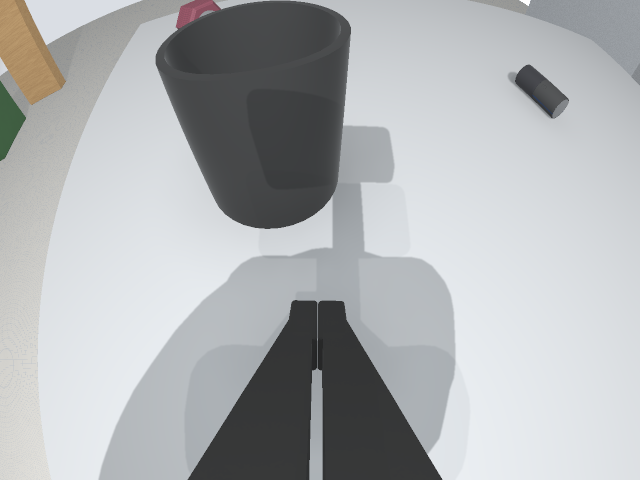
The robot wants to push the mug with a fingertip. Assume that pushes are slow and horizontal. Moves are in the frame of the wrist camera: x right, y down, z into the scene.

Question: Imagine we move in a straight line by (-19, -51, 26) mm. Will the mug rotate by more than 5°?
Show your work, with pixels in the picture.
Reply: The push goes from (317, 316) to (278, 195).
In the picture, it goes mostly up.
The center of mass is at (258, 117). Projected to the push's height, it's at (264, 152).
The push's line passes through the center of mass.
Pushing up, through the center of mass, slides it with almost no turn.
Answer: No

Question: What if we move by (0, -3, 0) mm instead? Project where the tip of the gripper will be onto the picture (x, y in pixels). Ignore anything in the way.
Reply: (317, 309)
